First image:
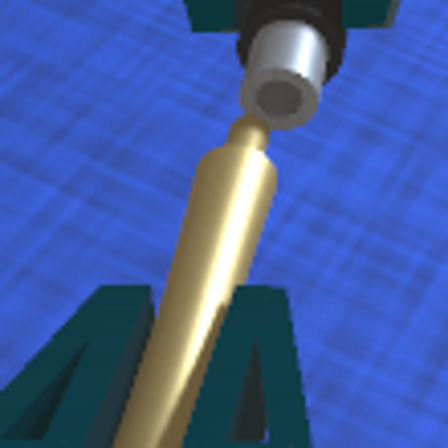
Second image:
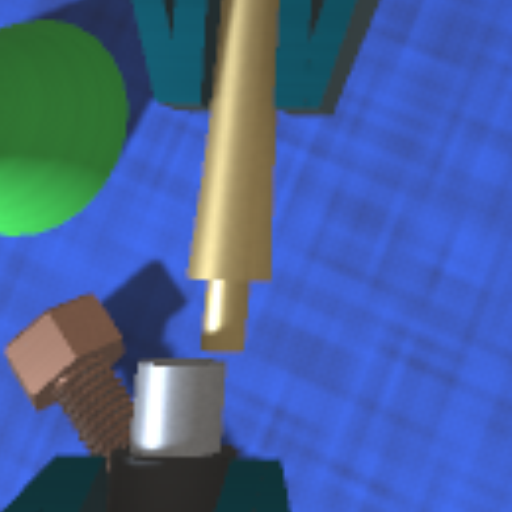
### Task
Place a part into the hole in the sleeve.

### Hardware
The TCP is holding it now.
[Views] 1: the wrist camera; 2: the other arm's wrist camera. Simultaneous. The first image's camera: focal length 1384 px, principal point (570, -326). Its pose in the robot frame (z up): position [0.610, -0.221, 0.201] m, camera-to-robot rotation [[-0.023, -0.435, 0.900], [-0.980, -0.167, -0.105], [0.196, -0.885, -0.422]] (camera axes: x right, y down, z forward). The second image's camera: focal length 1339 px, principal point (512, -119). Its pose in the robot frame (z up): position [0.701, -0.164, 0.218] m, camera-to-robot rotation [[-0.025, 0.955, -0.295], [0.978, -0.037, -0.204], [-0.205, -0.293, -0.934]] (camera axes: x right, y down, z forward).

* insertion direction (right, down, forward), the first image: [-0.03, -0.40, 0.92]
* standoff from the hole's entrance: 0.7 mm
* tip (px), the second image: (222, 350)
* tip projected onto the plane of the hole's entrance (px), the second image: (221, 359)
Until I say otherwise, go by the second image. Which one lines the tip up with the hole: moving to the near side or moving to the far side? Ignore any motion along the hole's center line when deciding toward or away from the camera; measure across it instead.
near side
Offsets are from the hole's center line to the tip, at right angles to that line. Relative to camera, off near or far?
Far
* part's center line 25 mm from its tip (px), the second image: (249, 56)
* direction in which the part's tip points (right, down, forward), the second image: [-0.04, 0.97, -0.26]
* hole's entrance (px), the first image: (278, 99)
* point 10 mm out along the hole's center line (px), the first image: (259, 180)
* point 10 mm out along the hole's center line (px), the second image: (191, 237)
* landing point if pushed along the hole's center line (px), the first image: (251, 124)
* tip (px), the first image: (250, 129)
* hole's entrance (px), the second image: (182, 362)
